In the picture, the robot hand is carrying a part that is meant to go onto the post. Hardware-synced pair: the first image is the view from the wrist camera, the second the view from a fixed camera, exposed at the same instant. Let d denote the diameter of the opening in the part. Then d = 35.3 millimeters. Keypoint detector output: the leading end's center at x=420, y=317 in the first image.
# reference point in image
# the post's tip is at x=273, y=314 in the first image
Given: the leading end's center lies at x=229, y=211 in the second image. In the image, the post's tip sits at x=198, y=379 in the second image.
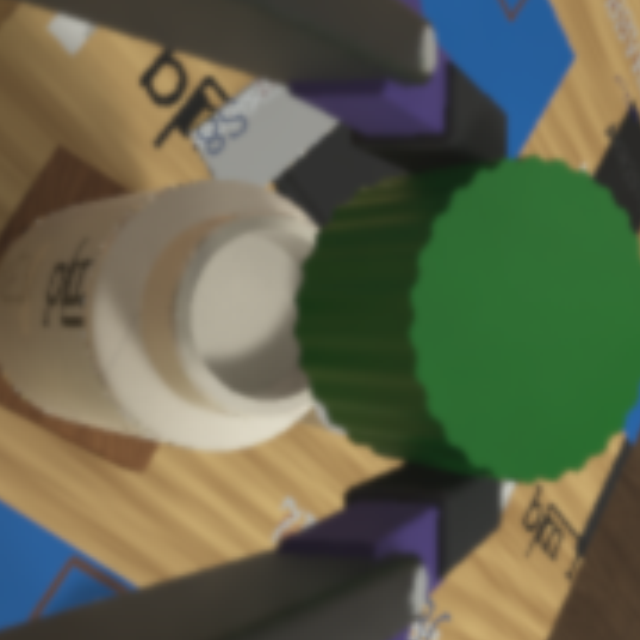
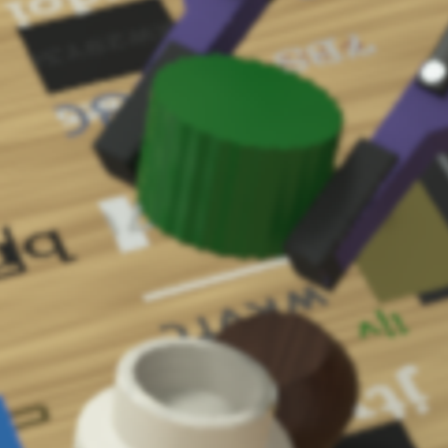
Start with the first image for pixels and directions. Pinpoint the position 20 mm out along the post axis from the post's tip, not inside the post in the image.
x=335, y=315
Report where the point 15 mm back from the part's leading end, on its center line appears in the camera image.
x=488, y=318
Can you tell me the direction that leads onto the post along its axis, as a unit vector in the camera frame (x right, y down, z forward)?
[-0.67, 0.02, 0.74]
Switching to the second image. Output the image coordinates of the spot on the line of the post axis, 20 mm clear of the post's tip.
x=212, y=302
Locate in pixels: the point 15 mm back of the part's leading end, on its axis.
x=241, y=147
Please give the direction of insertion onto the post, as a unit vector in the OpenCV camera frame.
[-0.24, 0.77, 0.59]
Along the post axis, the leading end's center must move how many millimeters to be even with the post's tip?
43 mm
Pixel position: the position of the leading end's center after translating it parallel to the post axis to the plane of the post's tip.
x=197, y=379
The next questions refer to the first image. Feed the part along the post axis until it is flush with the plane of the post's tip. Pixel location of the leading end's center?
x=273, y=315
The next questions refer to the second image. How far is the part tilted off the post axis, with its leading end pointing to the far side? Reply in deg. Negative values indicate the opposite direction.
0
